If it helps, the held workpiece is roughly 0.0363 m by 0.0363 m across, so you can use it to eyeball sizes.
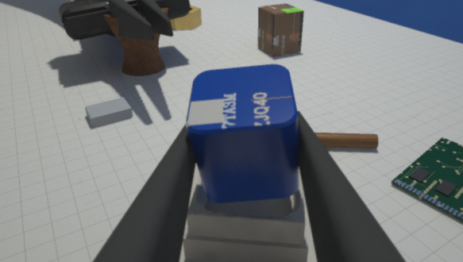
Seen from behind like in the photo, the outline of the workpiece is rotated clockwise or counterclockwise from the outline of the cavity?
counterclockwise
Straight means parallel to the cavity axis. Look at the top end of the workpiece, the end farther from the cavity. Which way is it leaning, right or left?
Left
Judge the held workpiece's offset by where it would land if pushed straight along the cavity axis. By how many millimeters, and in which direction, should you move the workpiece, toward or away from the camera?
2.1 mm away from the camera
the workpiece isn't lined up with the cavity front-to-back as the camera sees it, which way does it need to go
back, away from the camera
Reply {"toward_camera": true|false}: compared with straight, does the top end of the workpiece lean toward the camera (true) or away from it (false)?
{"toward_camera": true}
